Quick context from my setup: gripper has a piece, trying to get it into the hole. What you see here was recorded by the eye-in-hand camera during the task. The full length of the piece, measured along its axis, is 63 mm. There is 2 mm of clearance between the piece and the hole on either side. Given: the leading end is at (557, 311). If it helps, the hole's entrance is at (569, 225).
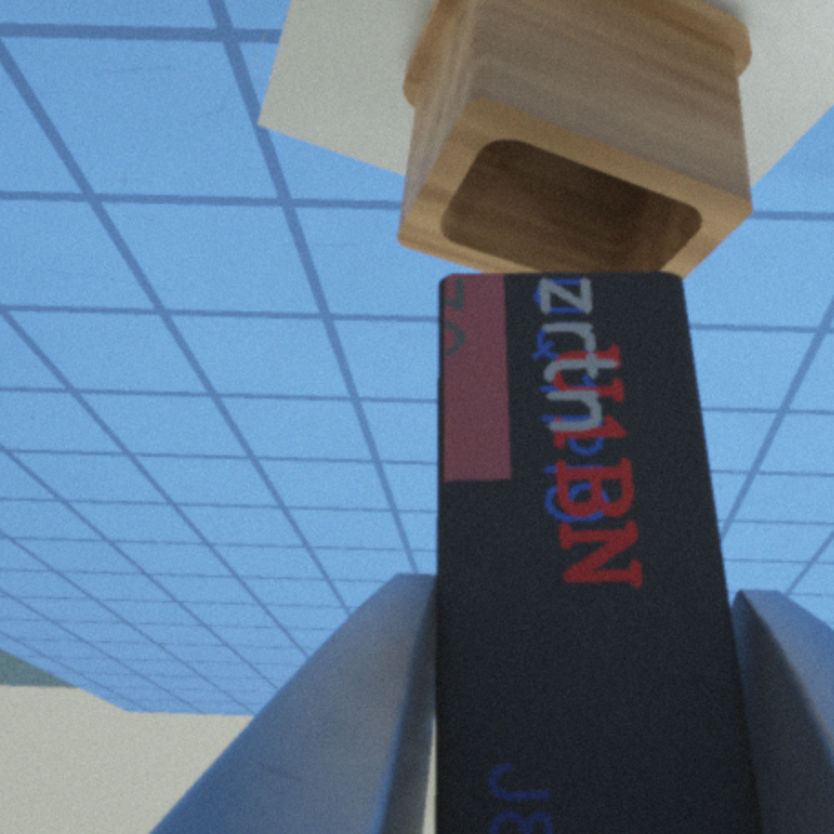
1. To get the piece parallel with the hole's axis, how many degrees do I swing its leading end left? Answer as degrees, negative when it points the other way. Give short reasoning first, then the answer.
Leading end at (557, 311)
30 mm back along its center line: (575, 595)
If it were straight, that would be at (549, 592)
The difference has a component of 26.3 px right
At about 11.4 px/mm, that's 26.3 / 11.4 = 2.3 mm
Its back end leans asin(2.3 / 30) = 4° that way, so its leading end points left
So: -4
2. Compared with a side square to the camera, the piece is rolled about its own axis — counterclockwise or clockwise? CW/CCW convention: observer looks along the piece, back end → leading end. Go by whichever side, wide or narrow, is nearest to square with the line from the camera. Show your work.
Across its leading end, its midline runs from (447, 312) to (665, 310)
Square to the camera, that would run from (448, 318) to (666, 303)
So it's rolled about 6° clockwise
So: Clockwise
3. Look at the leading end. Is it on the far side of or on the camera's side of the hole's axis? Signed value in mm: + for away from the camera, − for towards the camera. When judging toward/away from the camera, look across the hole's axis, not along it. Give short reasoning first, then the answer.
Leading end at (557, 311), hole at (569, 225)
Gap along the axis ≈ 16.5 mm
Pushed straight in, it lands at (560, 191)
Its miss has a component of 33.5 px towards the camera
Scale that way ≈ 5.94 px/mm
Offset = 33.5 / 5.94 = 5.6 mm
So: -5.6
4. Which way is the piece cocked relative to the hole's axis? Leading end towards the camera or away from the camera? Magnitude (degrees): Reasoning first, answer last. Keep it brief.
Leading end at (557, 311)
30 mm back along its center line: (575, 595)
If it were straight, that would be at (549, 592)
The difference has a component of 4.3 px away from the camera
At about 3.56 px/mm, that's 4.3 / 3.56 = 1.2 mm
Its back end leans asin(1.2 / 30) = 2° that way, so its leading end points towards the camera
So: 2° towards
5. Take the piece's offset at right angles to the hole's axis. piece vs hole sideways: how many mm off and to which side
1.2 mm, left
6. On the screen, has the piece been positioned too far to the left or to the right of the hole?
It has been positioned too far to the left.
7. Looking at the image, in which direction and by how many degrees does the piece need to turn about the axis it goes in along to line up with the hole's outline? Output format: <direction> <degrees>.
clockwise 23
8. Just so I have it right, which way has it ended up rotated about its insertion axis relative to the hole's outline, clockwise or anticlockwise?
Anticlockwise
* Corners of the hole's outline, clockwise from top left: (491, 129), (715, 214), (631, 300), (430, 235)
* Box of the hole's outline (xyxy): [430, 129, 715, 300]
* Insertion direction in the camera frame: [0.03, -0.87, 0.49]
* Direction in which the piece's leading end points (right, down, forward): [-0.05, -0.89, 0.46]
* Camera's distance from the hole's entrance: 10.8 cm
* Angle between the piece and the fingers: 33°
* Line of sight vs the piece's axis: 57°
